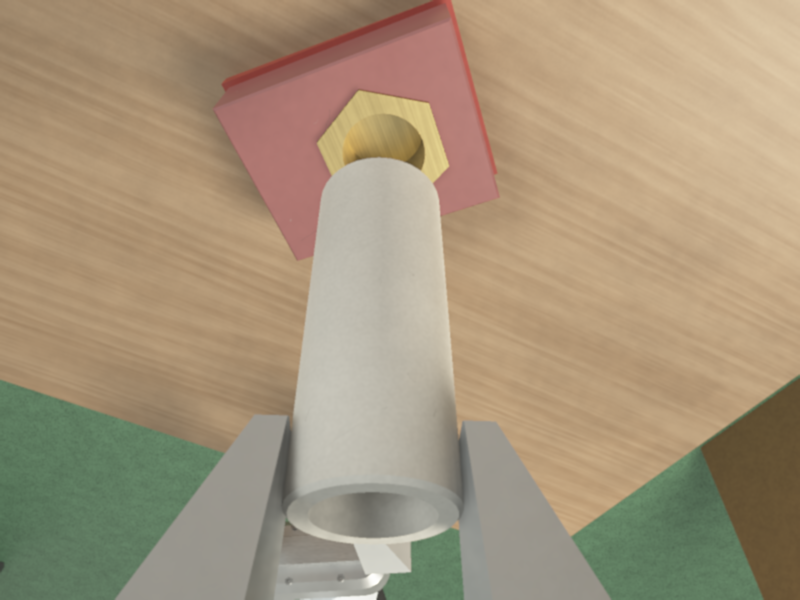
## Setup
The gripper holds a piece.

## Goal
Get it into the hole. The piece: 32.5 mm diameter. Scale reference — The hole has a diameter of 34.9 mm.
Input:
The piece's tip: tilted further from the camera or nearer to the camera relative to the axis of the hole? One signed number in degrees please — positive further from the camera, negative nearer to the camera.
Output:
-12
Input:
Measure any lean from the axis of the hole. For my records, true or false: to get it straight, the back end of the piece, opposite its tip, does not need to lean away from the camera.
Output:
True
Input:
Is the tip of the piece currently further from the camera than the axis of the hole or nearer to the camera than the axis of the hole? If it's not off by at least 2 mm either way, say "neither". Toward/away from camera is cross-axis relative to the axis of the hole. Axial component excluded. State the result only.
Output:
Nearer
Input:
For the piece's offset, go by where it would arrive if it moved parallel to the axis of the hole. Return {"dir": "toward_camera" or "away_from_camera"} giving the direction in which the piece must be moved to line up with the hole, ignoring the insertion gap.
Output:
{"dir": "away_from_camera"}
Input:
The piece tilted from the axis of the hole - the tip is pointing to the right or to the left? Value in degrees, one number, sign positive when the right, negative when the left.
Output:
-1
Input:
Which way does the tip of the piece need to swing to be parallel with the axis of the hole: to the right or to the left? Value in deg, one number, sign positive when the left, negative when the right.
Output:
-1
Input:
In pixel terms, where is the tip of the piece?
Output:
[380, 207]
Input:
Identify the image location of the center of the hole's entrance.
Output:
[383, 154]
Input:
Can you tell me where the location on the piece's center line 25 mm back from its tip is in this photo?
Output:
[378, 273]
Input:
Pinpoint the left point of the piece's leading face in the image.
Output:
[321, 204]
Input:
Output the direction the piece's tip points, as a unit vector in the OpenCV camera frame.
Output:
[-0.01, -0.76, 0.65]
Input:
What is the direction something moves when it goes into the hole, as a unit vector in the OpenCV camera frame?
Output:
[-0.01, -0.60, 0.80]
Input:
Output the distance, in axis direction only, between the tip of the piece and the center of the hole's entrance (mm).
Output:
85.7
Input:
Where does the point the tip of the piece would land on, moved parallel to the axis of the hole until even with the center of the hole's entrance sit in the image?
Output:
[384, 105]
